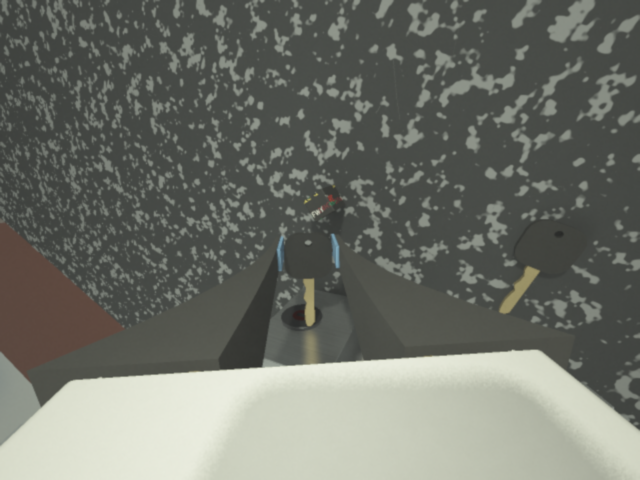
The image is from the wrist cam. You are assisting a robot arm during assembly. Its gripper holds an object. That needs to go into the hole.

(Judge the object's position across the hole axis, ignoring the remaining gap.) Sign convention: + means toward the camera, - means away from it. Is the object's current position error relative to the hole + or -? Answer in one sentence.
The error is +.
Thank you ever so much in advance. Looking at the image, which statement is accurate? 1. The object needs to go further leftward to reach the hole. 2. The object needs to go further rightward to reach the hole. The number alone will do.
1
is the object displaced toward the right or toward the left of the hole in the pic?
toward the right
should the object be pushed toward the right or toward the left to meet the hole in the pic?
toward the left
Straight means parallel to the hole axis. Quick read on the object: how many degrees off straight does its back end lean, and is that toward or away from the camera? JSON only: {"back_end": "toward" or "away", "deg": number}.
{"back_end": "toward", "deg": 2}
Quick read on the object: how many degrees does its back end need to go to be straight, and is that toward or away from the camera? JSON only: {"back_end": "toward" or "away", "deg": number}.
{"back_end": "away", "deg": 2}
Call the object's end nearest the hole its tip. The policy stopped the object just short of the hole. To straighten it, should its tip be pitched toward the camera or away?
Its tip should be pitched toward the camera.
